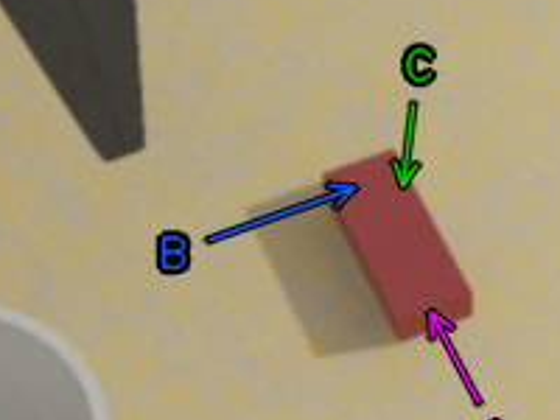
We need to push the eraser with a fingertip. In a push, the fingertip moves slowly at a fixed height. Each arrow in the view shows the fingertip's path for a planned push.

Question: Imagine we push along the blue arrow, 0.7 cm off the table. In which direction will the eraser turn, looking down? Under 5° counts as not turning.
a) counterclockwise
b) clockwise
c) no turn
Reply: b
